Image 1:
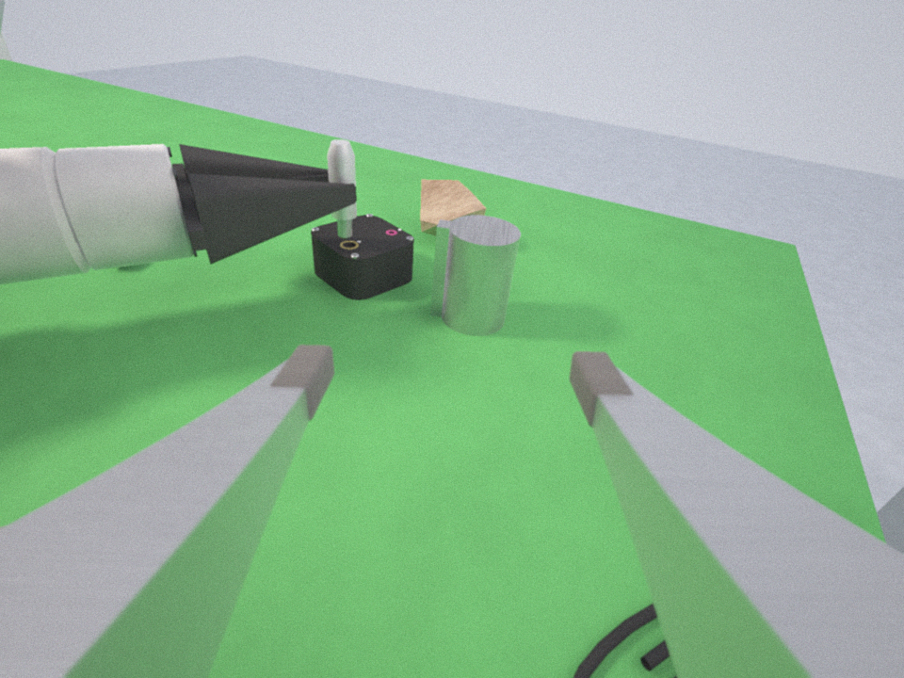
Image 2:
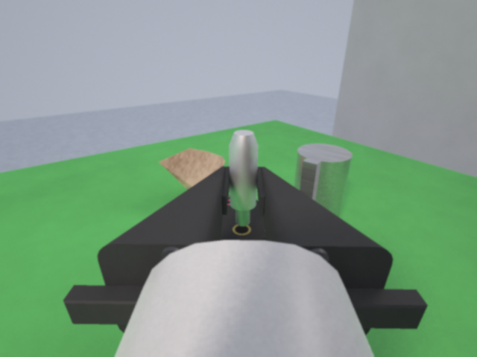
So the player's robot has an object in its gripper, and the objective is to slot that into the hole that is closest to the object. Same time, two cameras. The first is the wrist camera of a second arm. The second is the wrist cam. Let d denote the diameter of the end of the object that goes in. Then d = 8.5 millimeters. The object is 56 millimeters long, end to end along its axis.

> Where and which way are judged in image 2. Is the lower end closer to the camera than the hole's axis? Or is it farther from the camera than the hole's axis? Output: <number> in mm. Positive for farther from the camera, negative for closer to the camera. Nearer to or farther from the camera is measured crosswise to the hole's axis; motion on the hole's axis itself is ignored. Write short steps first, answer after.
Image 2: lower end at (242, 223), hole at (241, 229)
Image 1: lower end at (345, 236), hole at (349, 244)
Let g be the gap along the axis, d the offset away from image 2's camera, and s the offset to the right in image 2
s ≈ 0.6 mm
In image 2 it looks 3.5 mm out along the axis: 0.8 g + 0.6 d = 3.5
In image 1 it looks -2.3 mm across the axis (right is positive): 0.95 d + 0.3 s = -2.3
Solving: g = 6.3 mm, d = -2.6 mm
Answer: -2.6
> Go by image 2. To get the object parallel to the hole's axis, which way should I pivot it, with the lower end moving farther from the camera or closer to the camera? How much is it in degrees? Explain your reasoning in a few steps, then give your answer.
Lower end at (242, 223)
50 mm back along its center line: (243, 143)
If it were straight, that would be at (243, 143)
The difference has a component of 0.1 px closer to the camera
At about 0.63 px/mm, that's 0.1 / 0.63 = 0.2 mm
Its top leans asin(0.2 / 50) = 0° that way
Answer: 0 deg
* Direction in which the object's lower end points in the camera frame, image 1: [-0.08, 0.80, 0.60]
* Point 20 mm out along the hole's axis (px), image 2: (241, 201)
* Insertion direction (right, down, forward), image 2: [0.00, 0.90, 0.44]
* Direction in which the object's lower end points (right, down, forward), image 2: [0.00, 0.90, 0.44]
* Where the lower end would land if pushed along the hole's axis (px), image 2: (242, 232)
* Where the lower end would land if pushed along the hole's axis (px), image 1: (345, 245)
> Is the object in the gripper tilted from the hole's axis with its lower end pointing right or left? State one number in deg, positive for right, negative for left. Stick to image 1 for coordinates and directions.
0
